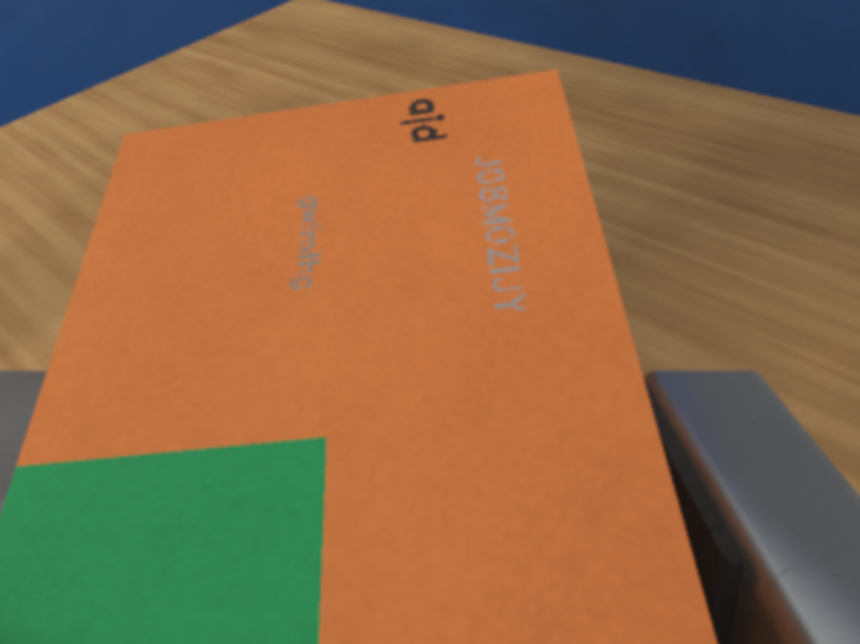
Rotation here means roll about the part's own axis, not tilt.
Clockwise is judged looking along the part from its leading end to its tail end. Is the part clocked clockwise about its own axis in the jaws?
Yes
